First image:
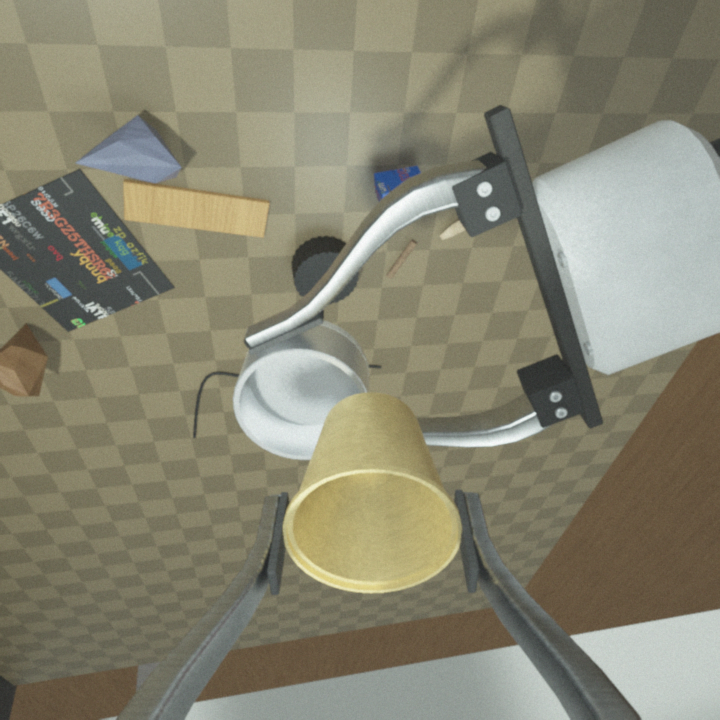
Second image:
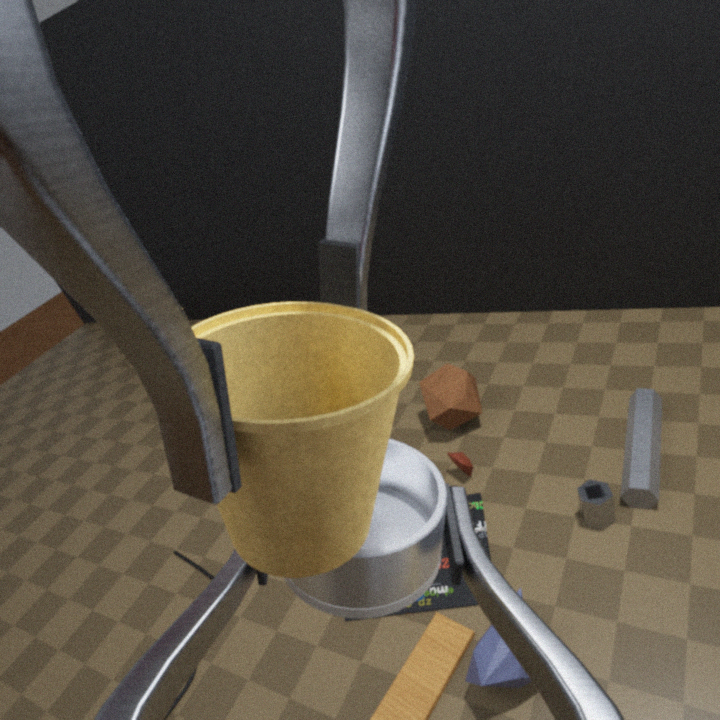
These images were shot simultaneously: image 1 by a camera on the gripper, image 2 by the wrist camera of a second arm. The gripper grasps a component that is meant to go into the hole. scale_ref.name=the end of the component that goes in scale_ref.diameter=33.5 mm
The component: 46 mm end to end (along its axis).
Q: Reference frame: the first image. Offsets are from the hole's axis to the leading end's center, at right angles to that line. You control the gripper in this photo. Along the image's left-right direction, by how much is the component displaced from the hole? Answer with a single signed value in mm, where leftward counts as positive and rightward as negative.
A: -25.1 mm
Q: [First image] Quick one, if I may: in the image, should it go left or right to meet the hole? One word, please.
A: left
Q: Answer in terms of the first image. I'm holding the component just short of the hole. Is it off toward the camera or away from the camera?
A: It's off away from the camera.
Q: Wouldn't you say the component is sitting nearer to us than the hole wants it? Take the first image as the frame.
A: No
